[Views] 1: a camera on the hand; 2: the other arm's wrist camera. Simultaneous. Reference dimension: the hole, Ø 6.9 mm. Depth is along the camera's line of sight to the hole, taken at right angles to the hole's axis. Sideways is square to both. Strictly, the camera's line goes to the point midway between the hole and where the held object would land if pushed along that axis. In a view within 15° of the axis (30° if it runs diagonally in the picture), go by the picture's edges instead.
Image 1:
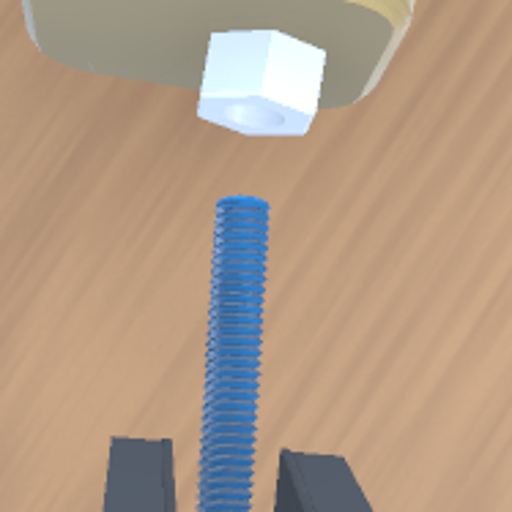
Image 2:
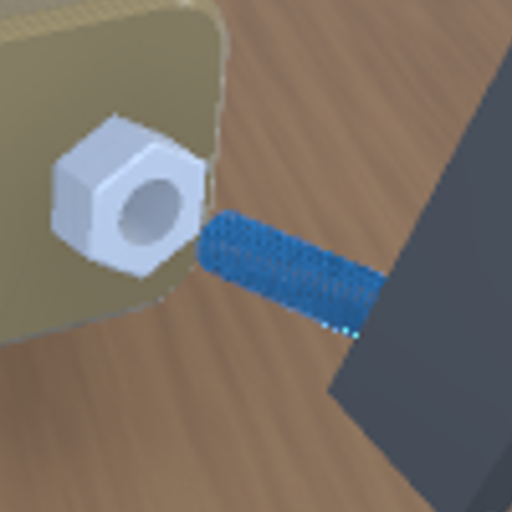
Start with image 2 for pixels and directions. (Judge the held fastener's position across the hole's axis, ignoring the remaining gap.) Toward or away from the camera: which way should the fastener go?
Away from the camera

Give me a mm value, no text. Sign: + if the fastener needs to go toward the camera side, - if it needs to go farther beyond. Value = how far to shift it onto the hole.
-0.7

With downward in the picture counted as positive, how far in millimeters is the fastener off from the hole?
-1.5 mm

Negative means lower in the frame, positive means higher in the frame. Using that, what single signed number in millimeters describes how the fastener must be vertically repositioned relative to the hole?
-1.5 mm

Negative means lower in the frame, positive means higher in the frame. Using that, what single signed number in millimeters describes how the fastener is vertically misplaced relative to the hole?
+1.5 mm

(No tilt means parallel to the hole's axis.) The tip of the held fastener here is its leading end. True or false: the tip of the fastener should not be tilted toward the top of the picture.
False
